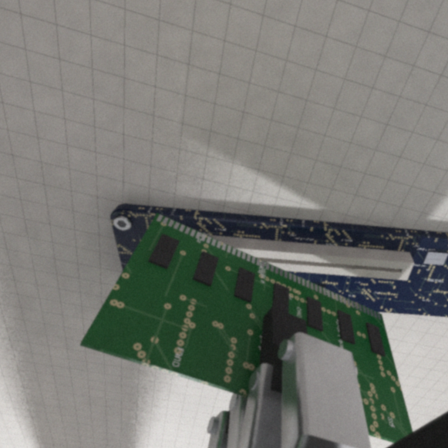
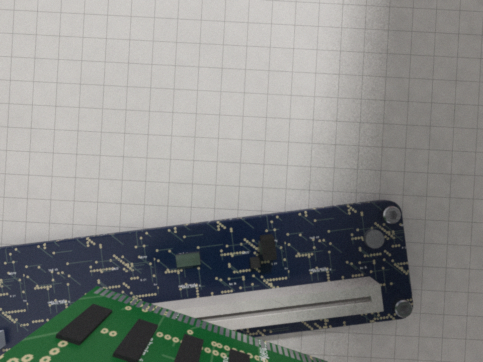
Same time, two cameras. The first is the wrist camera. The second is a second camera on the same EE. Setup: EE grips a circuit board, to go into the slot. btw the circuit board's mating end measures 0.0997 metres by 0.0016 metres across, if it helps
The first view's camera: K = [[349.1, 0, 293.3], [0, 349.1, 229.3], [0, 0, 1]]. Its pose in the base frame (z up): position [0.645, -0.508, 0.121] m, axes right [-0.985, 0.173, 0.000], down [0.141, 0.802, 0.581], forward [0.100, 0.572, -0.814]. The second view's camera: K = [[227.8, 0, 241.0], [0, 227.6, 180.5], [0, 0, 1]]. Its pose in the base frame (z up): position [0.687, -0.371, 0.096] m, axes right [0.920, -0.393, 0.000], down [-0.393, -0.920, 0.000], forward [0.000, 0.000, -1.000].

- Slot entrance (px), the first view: [282, 261]
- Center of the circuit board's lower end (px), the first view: [280, 270]
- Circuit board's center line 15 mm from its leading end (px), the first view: [279, 298]
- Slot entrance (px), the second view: [236, 315]
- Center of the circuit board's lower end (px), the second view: [238, 334]
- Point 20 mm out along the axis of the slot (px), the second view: [234, 358]
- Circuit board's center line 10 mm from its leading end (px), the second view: [237, 357]
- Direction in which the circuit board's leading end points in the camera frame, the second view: [0.00, 0.00, 1.00]
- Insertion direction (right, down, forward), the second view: [0.00, 0.00, 1.00]
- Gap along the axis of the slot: 7.3 mm
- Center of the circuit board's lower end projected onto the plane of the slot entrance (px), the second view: [238, 320]
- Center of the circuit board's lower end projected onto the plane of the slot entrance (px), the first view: [281, 257]
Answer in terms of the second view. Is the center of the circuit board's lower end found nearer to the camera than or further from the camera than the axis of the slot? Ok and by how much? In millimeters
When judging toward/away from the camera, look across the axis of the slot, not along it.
Further, 1.7 mm
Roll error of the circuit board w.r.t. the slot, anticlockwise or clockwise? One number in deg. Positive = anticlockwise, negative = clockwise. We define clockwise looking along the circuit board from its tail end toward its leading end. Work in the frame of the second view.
-25
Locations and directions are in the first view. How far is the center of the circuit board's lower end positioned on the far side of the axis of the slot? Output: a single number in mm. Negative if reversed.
-1.9
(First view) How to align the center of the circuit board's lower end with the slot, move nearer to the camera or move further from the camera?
Further
